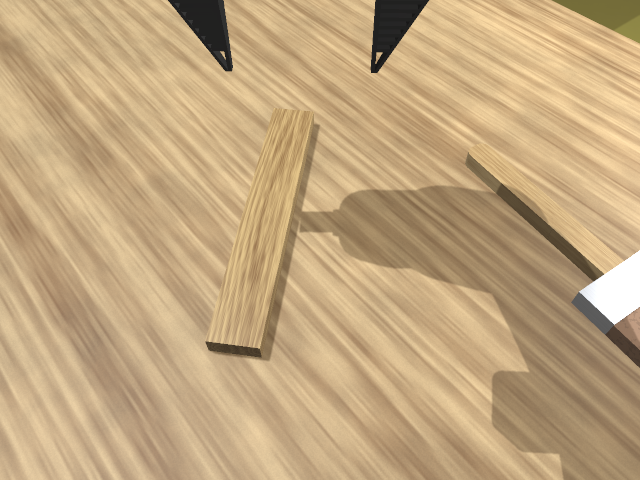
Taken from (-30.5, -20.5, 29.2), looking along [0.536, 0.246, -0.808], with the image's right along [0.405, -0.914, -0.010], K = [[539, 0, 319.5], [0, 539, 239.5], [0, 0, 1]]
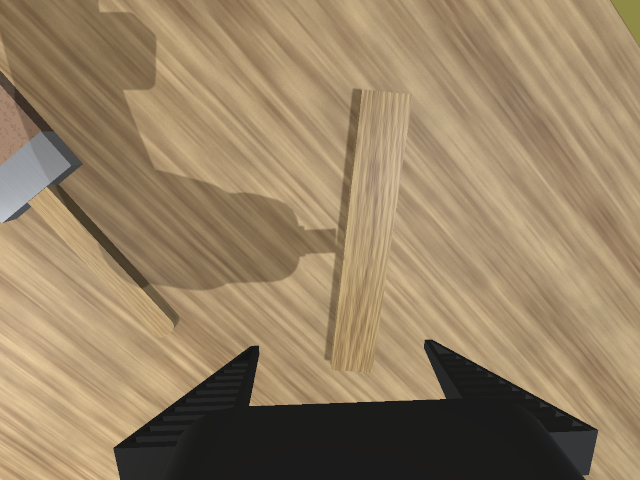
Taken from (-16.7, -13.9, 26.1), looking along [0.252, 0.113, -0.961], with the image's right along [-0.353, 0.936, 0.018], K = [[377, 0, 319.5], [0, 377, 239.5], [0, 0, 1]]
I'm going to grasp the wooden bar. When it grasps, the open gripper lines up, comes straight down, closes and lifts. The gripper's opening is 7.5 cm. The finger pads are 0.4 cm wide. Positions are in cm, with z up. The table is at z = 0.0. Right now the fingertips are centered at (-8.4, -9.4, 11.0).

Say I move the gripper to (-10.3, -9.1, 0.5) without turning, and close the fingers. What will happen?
It's held firmly, and lifts cleanly.

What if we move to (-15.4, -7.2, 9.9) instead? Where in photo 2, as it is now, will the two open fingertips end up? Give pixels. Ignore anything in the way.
(358, 220) and (527, 214)

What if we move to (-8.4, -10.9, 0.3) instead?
(260, 261) and (363, 257)

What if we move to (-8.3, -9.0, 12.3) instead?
(262, 371) and (439, 364)

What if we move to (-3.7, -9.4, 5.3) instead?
(248, 361) and (366, 357)
